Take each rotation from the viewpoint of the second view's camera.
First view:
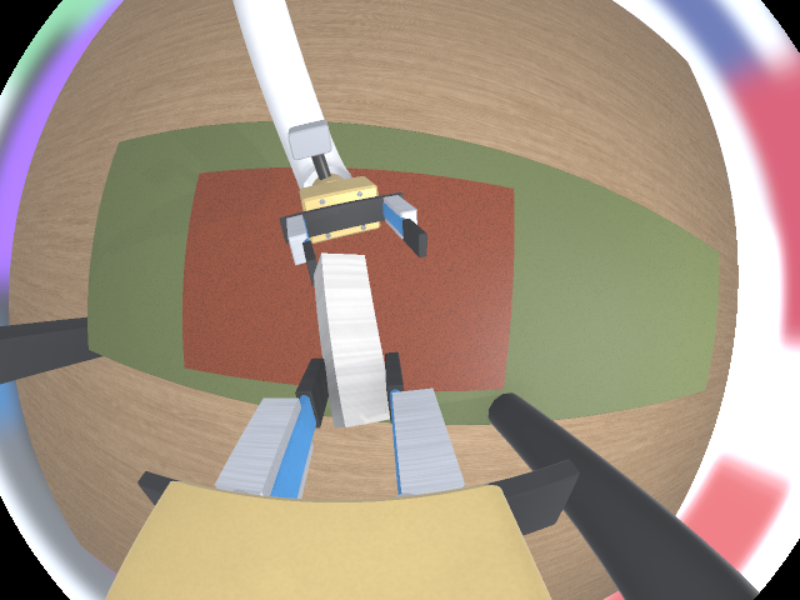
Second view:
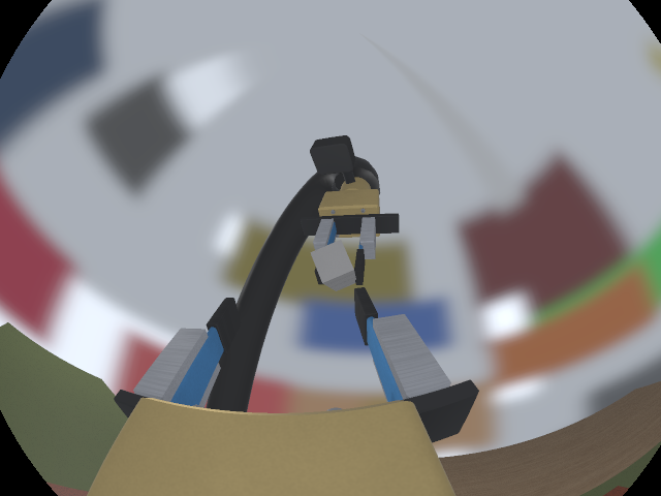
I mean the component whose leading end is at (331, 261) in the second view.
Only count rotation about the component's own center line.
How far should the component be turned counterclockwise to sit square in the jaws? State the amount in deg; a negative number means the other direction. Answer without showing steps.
-24

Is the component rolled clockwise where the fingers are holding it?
No
